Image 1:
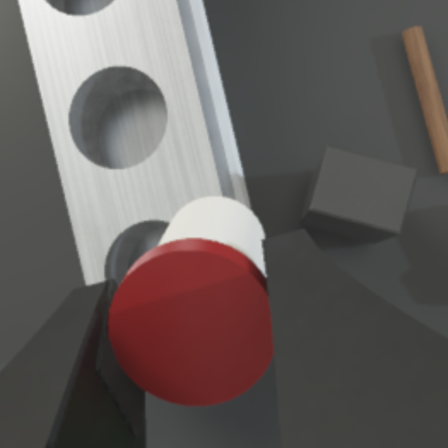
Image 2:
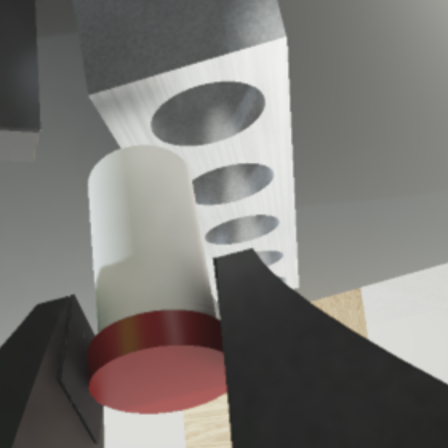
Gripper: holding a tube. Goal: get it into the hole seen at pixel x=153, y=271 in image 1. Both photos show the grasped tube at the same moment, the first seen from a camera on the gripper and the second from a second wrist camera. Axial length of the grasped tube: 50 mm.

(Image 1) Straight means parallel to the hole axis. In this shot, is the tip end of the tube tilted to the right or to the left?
It's tilted to the left.
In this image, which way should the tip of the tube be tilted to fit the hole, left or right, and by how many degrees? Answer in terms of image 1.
Right, 3.3 degrees
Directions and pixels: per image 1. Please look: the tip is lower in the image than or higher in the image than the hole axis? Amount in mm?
higher, 6.1 mm
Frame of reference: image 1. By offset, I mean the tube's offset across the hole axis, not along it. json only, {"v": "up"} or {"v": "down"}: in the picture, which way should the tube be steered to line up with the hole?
{"v": "down"}
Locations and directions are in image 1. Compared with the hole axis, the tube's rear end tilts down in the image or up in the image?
down
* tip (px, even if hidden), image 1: [215, 244]
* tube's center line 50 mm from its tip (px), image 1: [192, 330]
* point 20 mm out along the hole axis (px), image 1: [132, 271]
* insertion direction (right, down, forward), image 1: [0.17, -0.04, 0.99]
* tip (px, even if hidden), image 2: [139, 180]
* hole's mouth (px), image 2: [207, 116]
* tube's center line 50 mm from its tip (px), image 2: [164, 381]
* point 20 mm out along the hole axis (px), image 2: [225, 200]
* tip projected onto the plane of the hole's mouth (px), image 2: [132, 142]
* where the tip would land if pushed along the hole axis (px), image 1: [221, 246]
